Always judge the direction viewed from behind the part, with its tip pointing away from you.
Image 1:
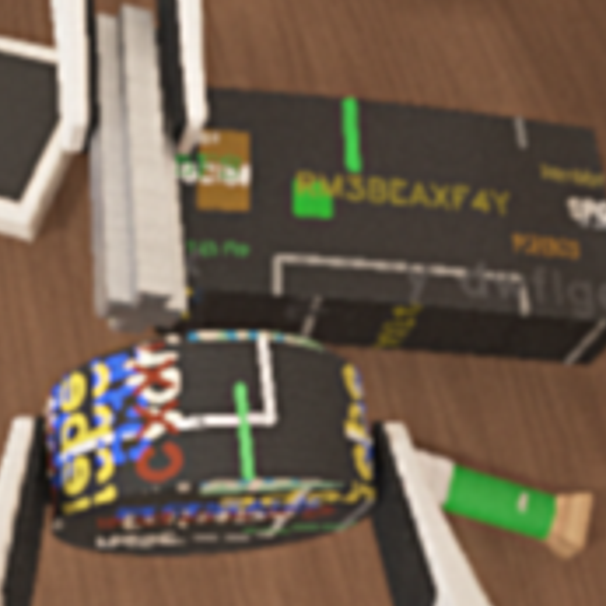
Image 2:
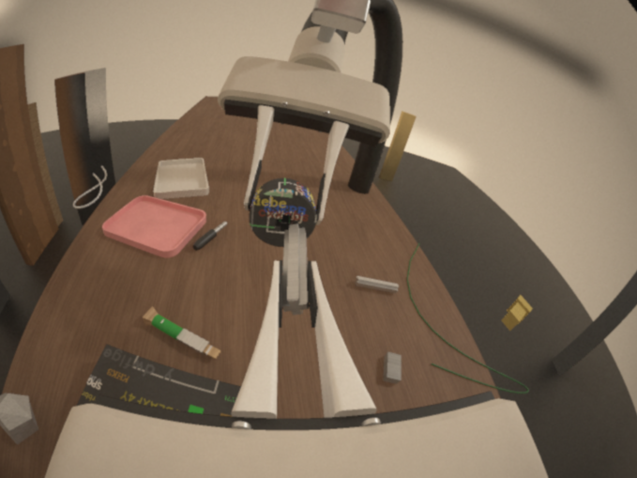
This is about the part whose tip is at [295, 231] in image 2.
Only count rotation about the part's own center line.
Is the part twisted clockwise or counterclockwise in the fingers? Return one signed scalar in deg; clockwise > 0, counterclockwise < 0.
-13

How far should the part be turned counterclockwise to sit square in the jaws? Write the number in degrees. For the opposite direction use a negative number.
-13
